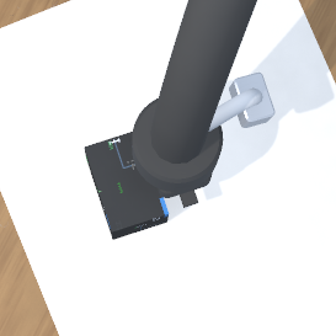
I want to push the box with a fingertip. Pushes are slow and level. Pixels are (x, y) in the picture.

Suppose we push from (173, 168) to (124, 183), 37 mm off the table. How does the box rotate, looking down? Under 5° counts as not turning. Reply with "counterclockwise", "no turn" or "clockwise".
no turn

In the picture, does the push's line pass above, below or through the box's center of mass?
Through it

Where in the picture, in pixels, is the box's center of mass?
(126, 185)
